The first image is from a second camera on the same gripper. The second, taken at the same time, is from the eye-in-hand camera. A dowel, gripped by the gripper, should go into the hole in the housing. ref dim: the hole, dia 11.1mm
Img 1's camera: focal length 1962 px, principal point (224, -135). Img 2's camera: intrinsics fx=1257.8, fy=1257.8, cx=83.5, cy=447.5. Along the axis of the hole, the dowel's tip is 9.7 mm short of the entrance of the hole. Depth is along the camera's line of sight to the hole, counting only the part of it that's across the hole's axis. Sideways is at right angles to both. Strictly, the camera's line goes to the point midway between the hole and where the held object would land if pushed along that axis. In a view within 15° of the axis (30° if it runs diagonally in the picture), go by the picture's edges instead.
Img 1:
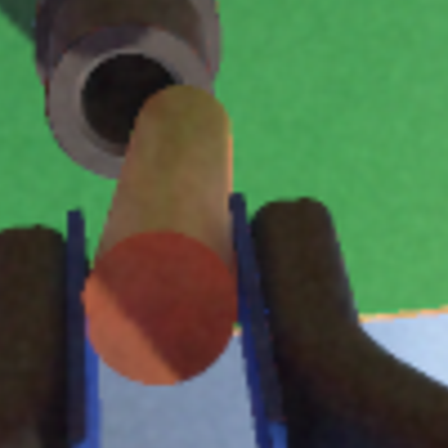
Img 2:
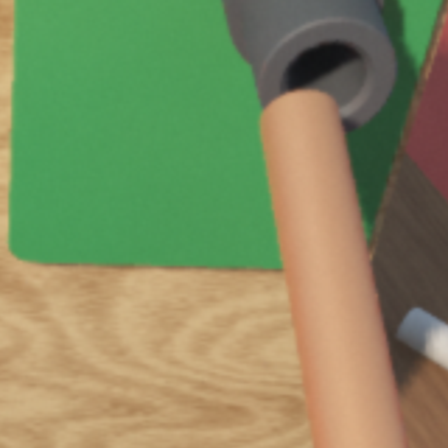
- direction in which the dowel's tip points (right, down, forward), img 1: [0.00, -0.01, 1.00]
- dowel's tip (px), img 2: (299, 118)
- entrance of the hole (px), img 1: (129, 102)
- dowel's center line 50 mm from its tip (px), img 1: (171, 222)
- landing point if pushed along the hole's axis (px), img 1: (179, 101)
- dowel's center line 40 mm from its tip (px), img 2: (347, 376)
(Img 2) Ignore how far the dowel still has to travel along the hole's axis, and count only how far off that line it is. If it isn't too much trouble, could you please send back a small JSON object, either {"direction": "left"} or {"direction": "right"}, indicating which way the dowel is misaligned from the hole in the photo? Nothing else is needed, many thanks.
{"direction": "left"}
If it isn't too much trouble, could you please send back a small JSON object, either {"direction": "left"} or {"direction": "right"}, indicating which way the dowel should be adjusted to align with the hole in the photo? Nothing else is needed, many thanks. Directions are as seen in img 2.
{"direction": "right"}
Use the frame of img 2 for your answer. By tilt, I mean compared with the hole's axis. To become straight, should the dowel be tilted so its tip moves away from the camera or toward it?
It should be tilted so its tip moves away from the camera.
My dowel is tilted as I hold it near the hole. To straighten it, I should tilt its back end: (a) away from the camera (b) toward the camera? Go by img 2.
b
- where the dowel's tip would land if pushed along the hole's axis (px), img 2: (288, 78)
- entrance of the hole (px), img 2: (327, 82)
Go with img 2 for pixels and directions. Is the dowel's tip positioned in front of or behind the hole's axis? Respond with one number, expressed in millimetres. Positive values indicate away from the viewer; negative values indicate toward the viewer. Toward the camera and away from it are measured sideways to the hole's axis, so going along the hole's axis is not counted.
-3
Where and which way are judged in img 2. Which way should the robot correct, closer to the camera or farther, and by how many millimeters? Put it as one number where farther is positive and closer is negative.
+3 mm
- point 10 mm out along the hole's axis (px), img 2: (340, 124)
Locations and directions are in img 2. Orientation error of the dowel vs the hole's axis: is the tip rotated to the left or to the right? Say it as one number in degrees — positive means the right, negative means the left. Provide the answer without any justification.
3.7
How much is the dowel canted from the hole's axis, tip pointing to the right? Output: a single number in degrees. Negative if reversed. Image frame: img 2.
3.7
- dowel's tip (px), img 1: (183, 133)
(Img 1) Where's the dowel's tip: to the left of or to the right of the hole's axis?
right
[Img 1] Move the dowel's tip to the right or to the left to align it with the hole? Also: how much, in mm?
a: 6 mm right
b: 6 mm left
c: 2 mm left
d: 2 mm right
b
